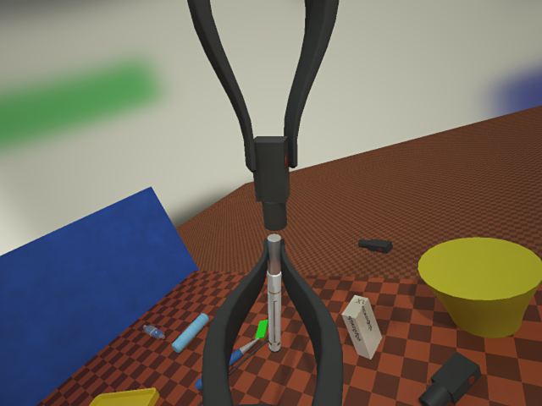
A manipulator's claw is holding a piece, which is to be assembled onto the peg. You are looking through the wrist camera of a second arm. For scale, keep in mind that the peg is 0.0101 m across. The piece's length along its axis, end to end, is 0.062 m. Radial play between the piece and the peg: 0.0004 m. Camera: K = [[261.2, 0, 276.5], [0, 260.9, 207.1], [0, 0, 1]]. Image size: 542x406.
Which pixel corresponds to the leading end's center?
(275, 224)
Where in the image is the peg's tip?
(274, 237)
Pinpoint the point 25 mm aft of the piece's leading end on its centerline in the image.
(273, 193)
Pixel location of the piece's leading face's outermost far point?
(275, 218)
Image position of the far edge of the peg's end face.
(274, 234)
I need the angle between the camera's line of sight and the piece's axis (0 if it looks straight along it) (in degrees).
57
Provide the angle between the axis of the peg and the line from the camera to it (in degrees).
55
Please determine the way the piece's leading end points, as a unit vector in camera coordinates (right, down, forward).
[0.06, 0.87, 0.49]
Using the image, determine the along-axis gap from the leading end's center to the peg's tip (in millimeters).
12
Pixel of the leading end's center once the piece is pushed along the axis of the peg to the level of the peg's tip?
(275, 238)
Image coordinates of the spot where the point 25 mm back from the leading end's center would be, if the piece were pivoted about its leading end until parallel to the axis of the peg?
(275, 193)
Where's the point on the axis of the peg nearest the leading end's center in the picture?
(274, 223)
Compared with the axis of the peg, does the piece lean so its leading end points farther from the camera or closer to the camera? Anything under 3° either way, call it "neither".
neither
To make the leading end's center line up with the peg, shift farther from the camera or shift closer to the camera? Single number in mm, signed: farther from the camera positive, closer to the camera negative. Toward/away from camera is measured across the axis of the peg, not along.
+1
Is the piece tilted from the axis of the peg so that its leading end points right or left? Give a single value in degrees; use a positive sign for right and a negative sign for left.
+4
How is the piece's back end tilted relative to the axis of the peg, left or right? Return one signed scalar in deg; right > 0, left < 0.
-4
